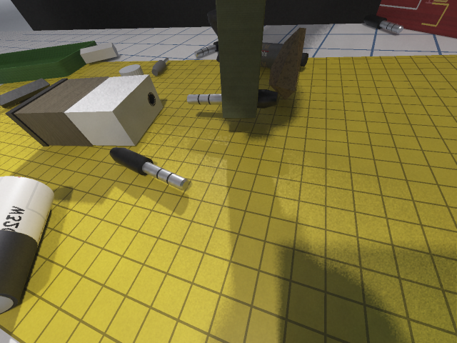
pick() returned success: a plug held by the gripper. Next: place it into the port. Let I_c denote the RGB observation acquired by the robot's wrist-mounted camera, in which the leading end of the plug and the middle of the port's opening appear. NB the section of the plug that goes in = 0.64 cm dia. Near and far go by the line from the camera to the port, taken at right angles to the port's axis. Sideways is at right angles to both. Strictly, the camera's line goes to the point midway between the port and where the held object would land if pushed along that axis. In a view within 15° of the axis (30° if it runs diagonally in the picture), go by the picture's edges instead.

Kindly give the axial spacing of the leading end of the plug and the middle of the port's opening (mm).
34.3
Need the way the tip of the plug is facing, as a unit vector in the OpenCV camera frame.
[-0.93, -0.13, 0.34]
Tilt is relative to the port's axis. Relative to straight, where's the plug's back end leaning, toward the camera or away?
It's leaning toward the camera.
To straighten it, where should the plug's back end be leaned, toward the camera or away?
It should be leaned away from the camera.
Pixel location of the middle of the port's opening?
[151, 99]
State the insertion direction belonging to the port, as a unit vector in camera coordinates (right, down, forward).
[-0.98, -0.04, 0.20]
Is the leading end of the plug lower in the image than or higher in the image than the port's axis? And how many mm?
1.1 mm lower
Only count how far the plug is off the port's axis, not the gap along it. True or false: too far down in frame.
True
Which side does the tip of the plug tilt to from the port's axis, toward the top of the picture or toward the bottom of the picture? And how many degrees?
1° up
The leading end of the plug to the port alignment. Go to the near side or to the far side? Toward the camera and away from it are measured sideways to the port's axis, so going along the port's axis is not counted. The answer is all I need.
Far side
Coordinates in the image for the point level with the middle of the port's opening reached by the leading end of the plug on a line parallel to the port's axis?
[143, 101]
